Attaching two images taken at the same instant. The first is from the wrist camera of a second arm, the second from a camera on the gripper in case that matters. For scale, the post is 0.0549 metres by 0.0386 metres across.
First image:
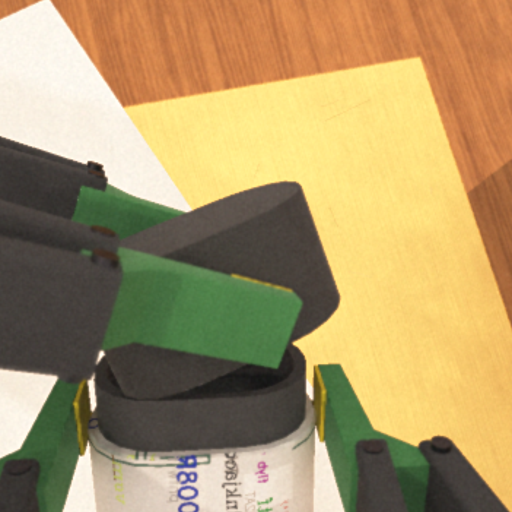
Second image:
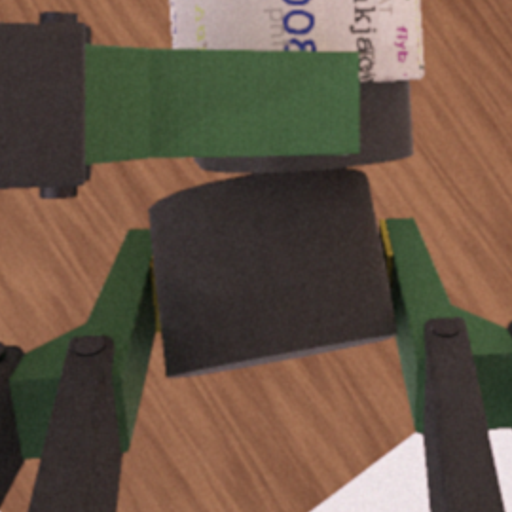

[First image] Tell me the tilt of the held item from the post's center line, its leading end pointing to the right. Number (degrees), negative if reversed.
20
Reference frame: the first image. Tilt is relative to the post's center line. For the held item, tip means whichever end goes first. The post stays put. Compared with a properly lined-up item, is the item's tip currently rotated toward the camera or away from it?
The tip is rotated 2° toward the camera.
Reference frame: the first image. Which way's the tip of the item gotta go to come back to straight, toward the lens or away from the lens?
Away
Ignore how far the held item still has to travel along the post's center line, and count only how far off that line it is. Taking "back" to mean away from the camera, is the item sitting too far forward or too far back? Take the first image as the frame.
too far forward
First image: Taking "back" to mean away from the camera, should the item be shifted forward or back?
back
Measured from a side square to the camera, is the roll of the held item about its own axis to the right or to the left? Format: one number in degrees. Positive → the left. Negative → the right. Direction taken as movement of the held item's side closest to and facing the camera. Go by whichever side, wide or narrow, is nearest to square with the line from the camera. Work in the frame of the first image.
-3
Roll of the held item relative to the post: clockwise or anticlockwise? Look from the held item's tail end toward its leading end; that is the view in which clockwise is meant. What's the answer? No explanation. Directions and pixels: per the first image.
anticlockwise
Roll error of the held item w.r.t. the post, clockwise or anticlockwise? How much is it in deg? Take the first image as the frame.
anticlockwise, 10 degrees
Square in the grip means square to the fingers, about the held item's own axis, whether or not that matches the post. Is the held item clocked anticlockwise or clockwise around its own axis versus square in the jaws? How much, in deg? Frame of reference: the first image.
anticlockwise, 1 degree
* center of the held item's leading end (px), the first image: (230, 336)
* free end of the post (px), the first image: (202, 363)
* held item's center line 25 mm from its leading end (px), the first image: (192, 245)
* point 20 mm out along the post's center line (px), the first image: (199, 291)
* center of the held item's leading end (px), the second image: (263, 205)
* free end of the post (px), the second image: (298, 155)
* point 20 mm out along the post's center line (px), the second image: (304, 258)
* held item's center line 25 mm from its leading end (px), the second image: (282, 332)
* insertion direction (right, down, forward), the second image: [-0.06, -1.00, -0.02]
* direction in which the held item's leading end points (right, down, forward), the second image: [-0.18, -0.94, 0.30]
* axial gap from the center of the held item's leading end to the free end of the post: 0.010 m
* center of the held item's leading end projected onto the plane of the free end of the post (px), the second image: (260, 155)
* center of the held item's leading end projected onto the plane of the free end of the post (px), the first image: (231, 372)
